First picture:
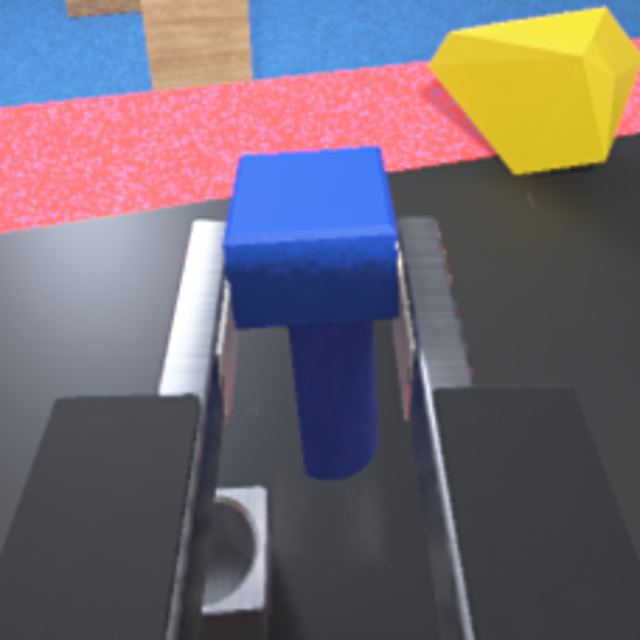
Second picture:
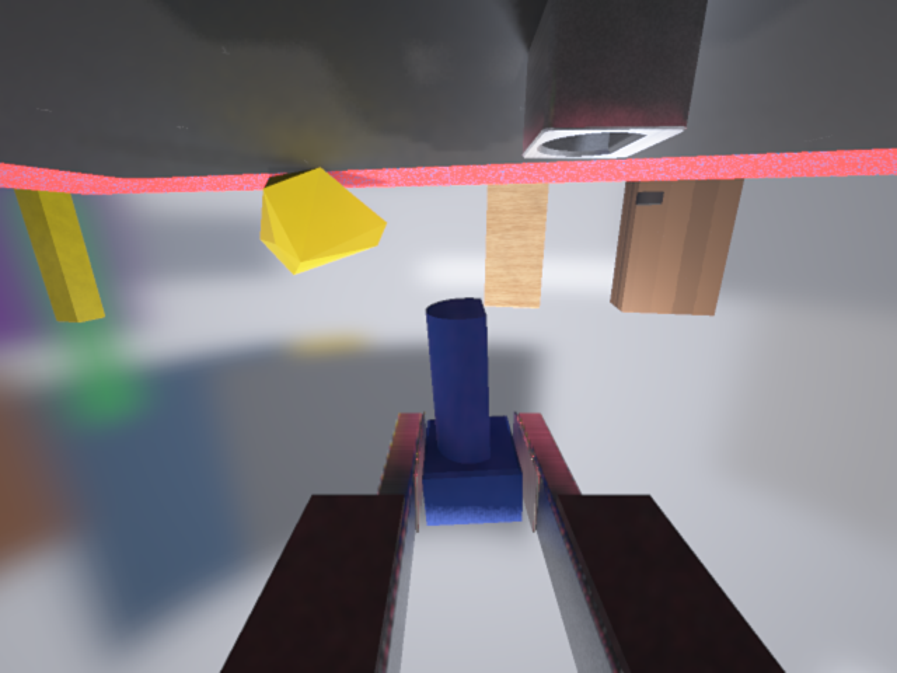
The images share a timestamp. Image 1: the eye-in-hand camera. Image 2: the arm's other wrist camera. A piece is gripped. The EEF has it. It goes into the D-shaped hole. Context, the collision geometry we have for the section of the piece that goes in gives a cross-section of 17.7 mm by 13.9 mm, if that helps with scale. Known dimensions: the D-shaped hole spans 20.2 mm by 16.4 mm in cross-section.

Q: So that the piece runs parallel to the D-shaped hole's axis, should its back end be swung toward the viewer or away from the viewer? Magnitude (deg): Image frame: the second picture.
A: Toward, 5°

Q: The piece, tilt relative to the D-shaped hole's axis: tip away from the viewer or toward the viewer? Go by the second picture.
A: Toward

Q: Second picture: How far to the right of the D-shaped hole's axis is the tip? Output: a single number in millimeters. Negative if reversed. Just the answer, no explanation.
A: -25.9

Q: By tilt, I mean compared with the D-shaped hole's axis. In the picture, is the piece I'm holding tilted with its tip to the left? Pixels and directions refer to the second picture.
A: Yes

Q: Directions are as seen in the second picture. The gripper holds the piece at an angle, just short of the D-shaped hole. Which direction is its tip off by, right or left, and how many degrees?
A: Left, 3 degrees

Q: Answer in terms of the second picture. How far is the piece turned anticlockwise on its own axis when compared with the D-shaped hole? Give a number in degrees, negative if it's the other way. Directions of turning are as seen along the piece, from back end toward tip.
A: -2
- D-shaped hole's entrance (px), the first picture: (206, 546)
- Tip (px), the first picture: (331, 437)
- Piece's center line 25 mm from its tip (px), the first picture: (322, 336)
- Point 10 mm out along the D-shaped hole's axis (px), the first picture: (202, 519)
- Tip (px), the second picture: (462, 307)
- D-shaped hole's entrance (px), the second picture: (591, 146)
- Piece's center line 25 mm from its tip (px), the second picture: (467, 399)
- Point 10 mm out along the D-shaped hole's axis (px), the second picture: (586, 197)
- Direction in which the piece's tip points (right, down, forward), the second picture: [-0.06, -0.93, -0.36]
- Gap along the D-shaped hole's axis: 34.1 mm
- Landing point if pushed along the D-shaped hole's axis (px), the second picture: (464, 146)
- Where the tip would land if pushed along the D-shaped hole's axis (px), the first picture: (331, 539)
